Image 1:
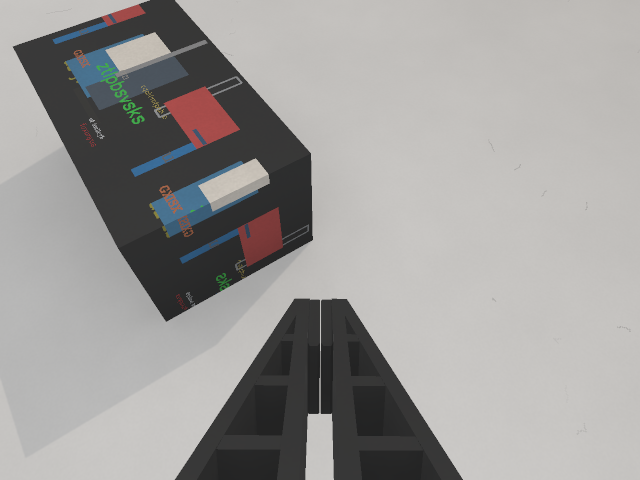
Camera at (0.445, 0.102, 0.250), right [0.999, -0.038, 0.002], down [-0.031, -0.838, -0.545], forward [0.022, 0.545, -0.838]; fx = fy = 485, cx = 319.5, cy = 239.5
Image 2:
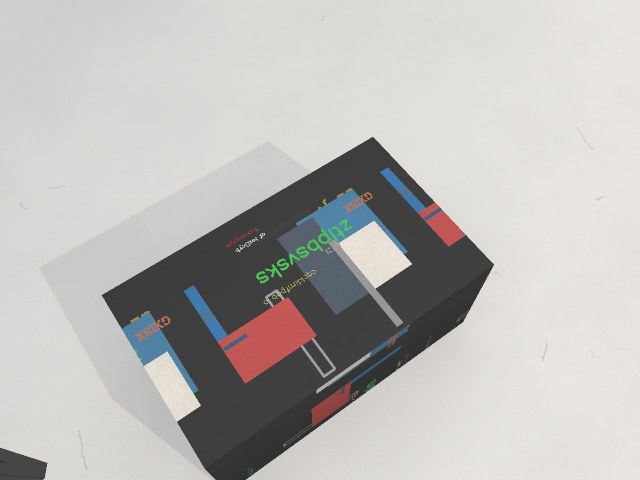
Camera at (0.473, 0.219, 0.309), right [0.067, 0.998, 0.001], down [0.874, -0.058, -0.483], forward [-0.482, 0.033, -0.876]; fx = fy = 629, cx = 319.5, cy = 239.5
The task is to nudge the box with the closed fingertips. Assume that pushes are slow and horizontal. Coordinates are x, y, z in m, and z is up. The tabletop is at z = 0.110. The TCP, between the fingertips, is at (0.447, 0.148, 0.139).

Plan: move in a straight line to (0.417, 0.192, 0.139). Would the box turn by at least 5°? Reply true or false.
false
